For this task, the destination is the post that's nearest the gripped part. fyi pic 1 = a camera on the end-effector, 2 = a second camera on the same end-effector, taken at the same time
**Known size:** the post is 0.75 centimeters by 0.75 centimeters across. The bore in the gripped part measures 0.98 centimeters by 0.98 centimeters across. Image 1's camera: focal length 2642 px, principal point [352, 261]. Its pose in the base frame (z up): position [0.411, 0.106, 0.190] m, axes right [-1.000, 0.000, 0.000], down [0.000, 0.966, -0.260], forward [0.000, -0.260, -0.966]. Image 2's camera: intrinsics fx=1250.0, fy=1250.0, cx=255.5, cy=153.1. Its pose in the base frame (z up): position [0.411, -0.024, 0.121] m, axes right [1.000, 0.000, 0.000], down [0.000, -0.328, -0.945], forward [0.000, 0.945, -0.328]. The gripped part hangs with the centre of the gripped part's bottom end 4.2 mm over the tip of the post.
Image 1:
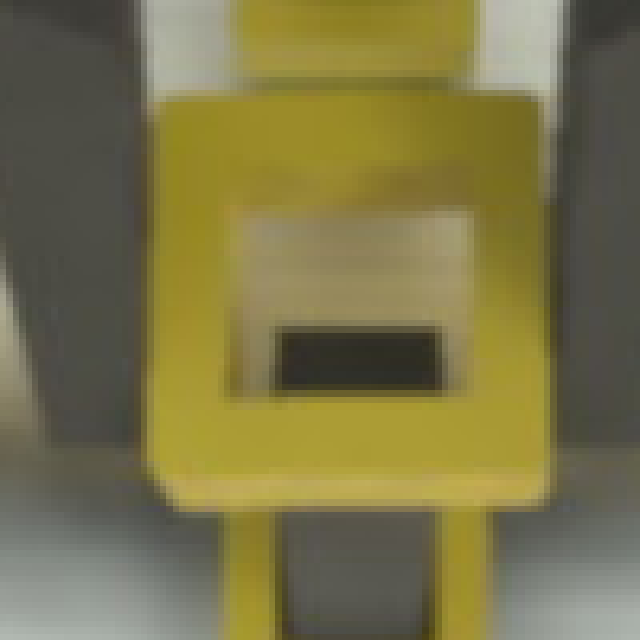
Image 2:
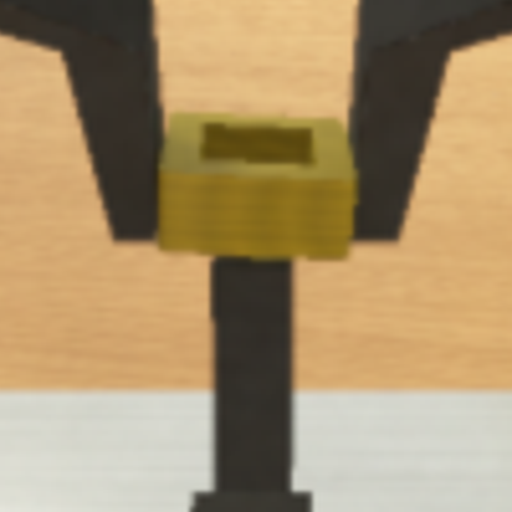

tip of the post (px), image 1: [358, 410]
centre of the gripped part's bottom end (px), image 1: [356, 323]
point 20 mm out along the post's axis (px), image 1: [359, 298]
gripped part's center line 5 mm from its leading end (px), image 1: [350, 293]
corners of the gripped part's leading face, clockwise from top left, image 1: [174, 148], [540, 143], [547, 505], [167, 509]
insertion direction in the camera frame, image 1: [0.00, 0.26, 0.97]
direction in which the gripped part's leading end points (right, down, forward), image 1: [0.05, 0.27, 0.96]
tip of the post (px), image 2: [253, 251]
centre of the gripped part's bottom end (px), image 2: [253, 221]
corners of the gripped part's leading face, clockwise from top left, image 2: [169, 184], [338, 192], [350, 263], [156, 254]
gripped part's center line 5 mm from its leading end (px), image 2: [256, 168]
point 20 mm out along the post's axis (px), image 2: [252, 38]
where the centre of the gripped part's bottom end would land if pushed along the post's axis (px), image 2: [253, 264]
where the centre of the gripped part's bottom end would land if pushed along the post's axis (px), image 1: [356, 345]
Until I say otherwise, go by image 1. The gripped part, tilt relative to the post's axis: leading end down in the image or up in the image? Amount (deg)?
down, 1 degree
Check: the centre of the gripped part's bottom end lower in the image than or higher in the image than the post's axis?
higher
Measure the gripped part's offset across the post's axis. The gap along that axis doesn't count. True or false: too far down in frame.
False
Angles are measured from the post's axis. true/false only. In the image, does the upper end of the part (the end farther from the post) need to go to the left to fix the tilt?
false
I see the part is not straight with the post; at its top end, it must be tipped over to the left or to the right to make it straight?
It must be tipped to the right.
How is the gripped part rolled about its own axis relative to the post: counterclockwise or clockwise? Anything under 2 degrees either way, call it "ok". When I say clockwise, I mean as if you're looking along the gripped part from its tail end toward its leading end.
ok
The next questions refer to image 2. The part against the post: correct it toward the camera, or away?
away
